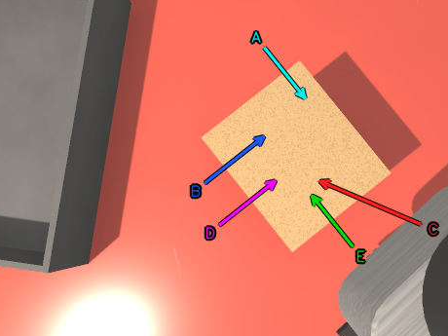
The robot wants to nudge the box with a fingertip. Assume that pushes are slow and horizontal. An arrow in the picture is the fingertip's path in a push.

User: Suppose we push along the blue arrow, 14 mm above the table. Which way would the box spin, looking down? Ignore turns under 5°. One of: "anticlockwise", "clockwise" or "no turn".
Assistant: clockwise
